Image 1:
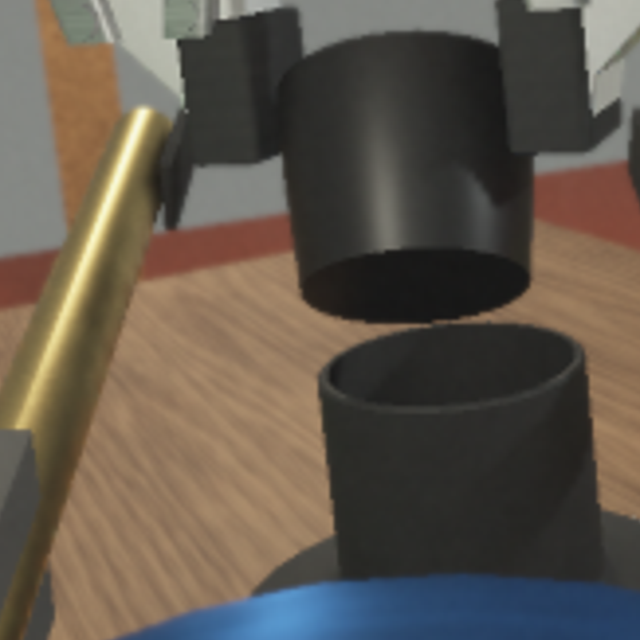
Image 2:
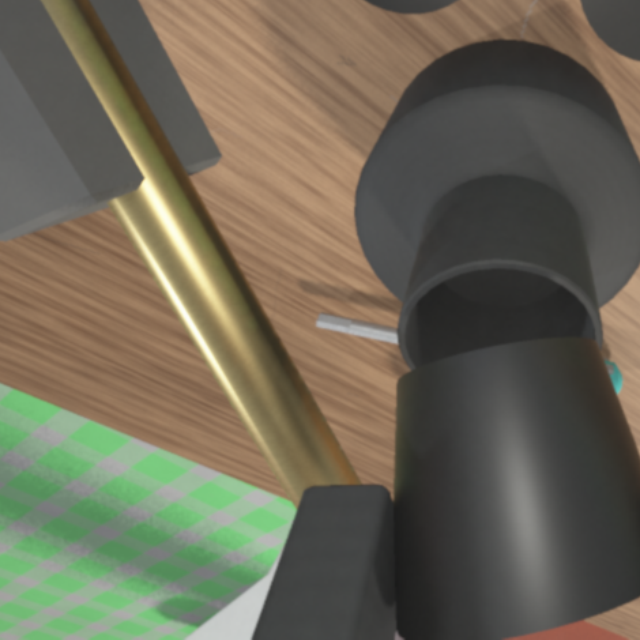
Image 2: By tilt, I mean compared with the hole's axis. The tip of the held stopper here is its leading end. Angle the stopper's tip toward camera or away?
away

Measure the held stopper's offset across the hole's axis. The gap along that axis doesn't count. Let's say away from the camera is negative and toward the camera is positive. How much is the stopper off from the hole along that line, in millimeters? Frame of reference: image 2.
+7.6 mm

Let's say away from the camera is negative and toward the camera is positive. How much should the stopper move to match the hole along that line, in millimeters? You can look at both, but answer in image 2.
-7.6 mm

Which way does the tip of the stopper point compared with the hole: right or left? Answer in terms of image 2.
Left
